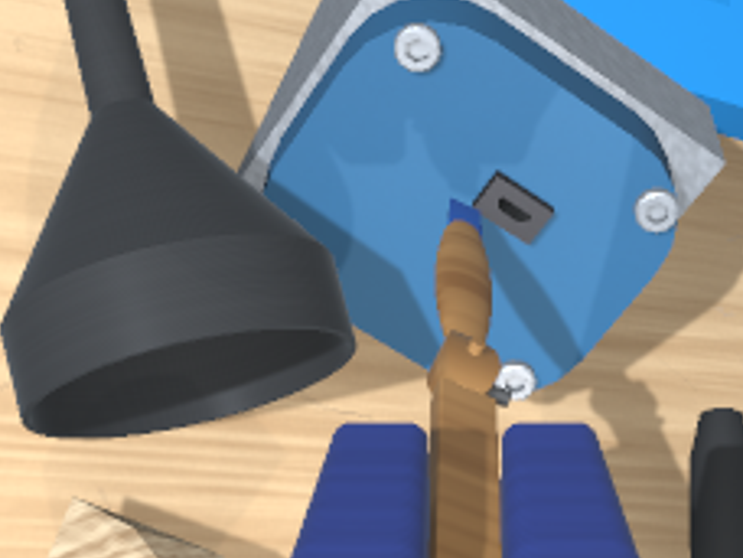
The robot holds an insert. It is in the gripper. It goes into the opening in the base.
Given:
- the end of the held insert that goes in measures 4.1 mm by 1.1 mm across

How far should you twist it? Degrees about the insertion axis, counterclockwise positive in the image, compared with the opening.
-9.6
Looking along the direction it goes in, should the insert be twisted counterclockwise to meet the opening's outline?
No.
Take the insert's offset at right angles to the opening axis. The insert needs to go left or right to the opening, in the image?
Right
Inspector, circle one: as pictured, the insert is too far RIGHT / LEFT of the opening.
Left
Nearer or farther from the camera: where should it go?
farther
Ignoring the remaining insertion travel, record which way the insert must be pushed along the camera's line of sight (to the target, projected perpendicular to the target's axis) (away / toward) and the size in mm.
Away, 1.4 mm
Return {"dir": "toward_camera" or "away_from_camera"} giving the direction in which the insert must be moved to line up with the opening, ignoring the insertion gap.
{"dir": "away_from_camera"}
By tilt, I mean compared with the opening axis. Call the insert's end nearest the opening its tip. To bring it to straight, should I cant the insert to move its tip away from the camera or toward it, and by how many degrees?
Tip toward the camera, 2.1°
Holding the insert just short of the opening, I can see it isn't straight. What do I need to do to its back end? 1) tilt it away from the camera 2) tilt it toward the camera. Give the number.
1
